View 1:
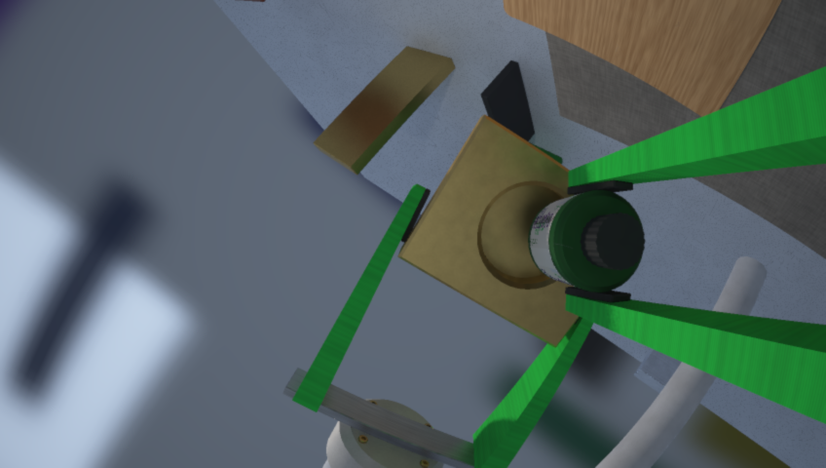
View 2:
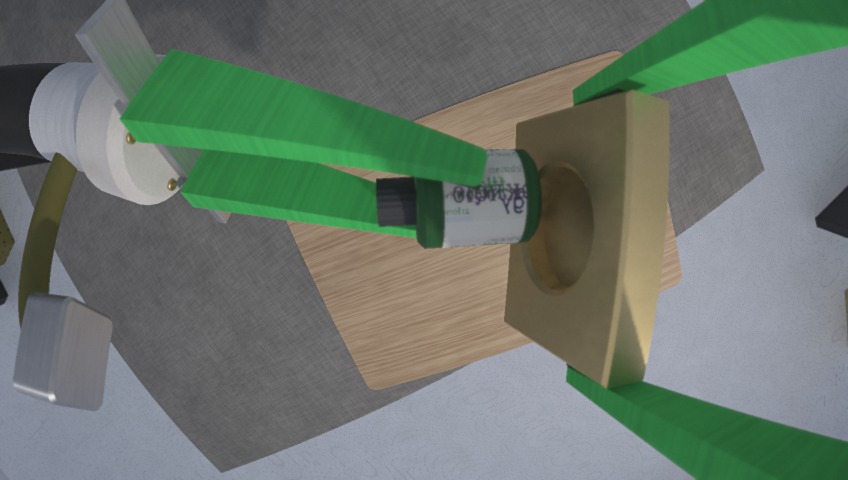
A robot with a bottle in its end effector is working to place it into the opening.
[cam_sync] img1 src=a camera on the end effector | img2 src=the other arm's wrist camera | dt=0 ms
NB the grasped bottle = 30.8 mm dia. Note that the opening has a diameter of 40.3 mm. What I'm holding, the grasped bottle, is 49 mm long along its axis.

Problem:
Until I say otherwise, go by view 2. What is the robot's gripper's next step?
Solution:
Tilt the bottle's back end 5.7 degrees up in the image and 11.6 degrees toward the camera, pivoting on its leading end. Move the bottle 10.3 mm down in the image and 5.9 mm toward the camera. Then push it straight in.
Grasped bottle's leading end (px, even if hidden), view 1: (565,240)
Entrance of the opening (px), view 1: (532,236)
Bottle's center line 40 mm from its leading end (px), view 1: (607,241)
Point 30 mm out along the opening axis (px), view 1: (551,257)
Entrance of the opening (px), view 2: (552,228)
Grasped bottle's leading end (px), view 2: (528,195)
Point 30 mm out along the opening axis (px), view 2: (466,225)
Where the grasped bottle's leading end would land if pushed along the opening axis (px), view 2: (544,196)
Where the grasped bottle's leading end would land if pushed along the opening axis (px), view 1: (560,236)
